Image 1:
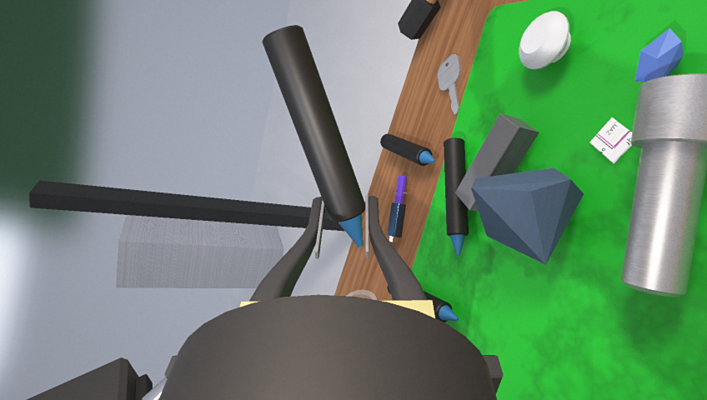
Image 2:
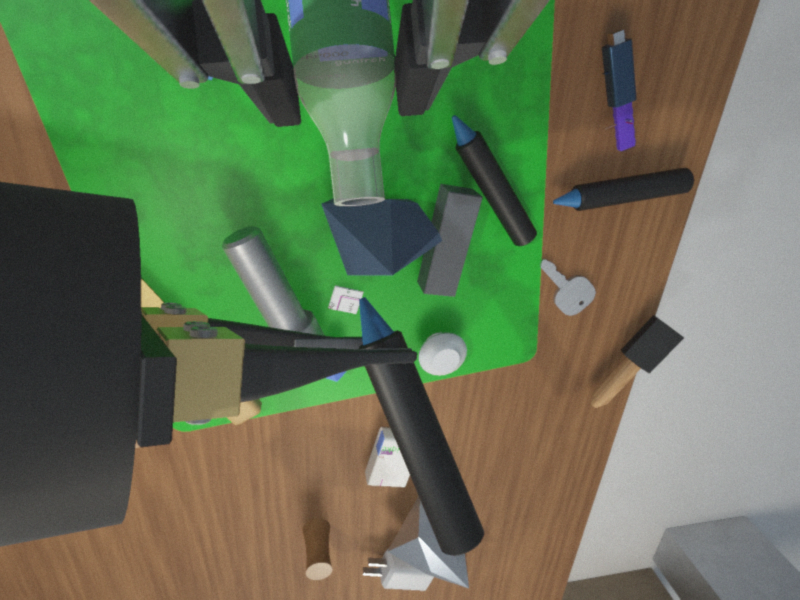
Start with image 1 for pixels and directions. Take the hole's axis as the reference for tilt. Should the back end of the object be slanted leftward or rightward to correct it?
It should be slanted rightward.

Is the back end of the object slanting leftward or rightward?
It slants leftward.

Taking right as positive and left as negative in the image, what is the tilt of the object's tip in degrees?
9°

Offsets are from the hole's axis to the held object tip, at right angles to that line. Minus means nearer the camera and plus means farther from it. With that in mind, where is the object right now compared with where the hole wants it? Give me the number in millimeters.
-1.0 mm

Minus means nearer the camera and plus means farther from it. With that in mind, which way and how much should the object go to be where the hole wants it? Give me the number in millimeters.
+1.0 mm

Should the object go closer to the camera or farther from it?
Farther

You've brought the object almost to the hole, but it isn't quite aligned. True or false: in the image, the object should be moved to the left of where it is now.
True

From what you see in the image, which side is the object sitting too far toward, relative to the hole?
The right

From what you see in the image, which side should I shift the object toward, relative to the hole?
The left

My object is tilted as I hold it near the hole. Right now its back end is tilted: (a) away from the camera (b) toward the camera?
a
